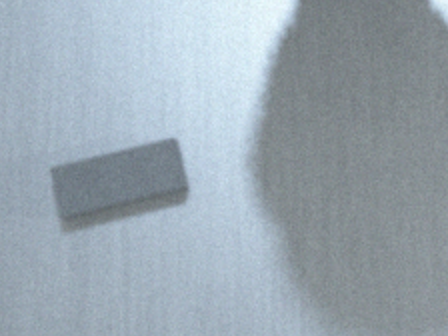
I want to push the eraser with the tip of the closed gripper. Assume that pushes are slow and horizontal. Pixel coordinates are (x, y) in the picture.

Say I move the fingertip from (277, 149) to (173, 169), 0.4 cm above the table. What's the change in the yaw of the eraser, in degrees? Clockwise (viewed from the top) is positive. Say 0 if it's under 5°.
0

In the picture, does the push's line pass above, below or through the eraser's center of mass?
Through it
